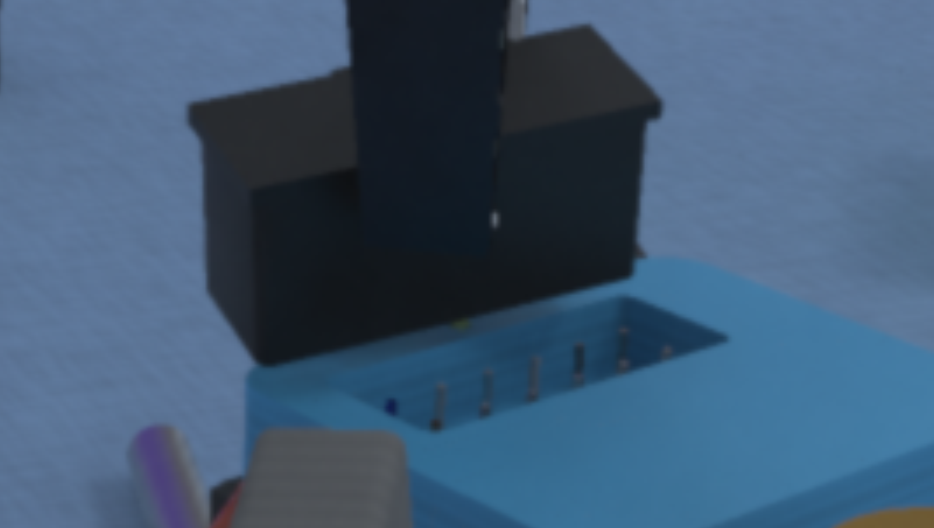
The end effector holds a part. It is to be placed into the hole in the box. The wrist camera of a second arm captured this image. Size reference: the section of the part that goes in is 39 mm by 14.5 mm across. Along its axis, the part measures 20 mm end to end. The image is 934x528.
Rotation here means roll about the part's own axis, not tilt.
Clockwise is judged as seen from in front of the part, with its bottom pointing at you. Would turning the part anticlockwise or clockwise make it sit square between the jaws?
anticlockwise
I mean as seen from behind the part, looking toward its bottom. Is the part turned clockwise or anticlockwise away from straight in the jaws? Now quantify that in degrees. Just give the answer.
31° anticlockwise
